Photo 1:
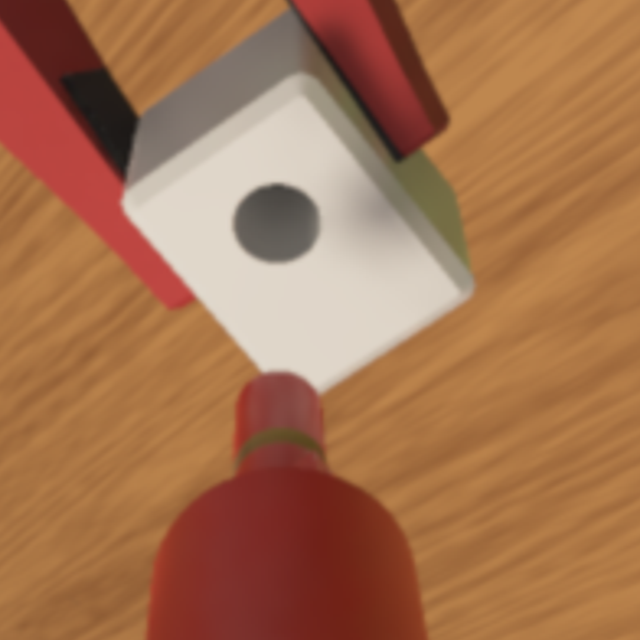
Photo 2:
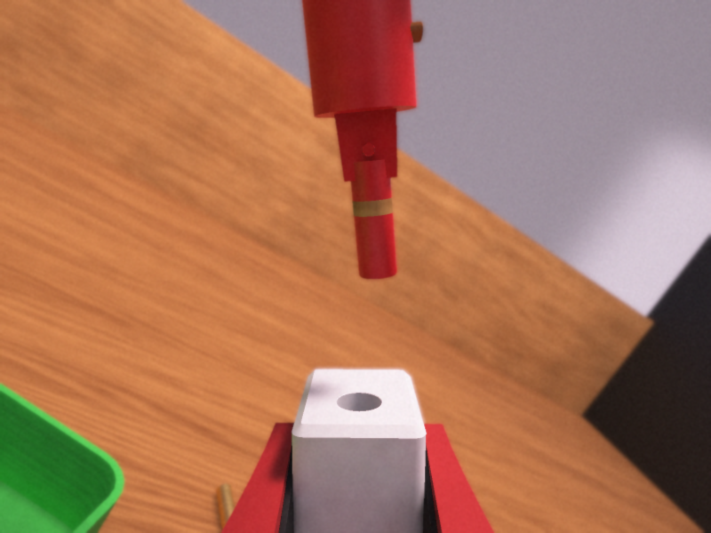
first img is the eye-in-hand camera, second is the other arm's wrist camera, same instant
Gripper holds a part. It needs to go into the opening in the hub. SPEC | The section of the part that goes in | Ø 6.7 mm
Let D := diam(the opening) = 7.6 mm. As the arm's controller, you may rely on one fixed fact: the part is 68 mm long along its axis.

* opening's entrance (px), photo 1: (277, 224)
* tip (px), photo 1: (278, 408)
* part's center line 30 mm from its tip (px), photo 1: (285, 613)
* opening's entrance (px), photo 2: (359, 401)
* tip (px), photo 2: (378, 274)
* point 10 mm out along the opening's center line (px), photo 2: (359, 344)
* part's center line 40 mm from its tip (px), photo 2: (358, 23)
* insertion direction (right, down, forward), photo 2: [0.00, 0.99, 0.15]
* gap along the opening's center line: 21.0 mm
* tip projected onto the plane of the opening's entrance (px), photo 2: (376, 390)
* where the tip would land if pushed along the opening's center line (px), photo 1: (280, 282)
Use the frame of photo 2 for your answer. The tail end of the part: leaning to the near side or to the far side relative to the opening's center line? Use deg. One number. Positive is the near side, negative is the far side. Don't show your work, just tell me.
5
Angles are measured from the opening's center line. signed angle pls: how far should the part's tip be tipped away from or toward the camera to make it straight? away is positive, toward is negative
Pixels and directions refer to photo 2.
-5°
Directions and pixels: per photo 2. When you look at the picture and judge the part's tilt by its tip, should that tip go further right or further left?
The tip should go further left.
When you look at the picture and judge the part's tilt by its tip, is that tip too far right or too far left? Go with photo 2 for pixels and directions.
The tip is too far right.
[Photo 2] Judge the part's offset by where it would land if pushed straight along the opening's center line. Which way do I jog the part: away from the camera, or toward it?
toward
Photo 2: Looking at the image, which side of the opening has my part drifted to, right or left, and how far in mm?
Right, 3.1 mm
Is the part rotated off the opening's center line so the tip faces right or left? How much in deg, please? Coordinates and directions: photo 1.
left, 1 deg
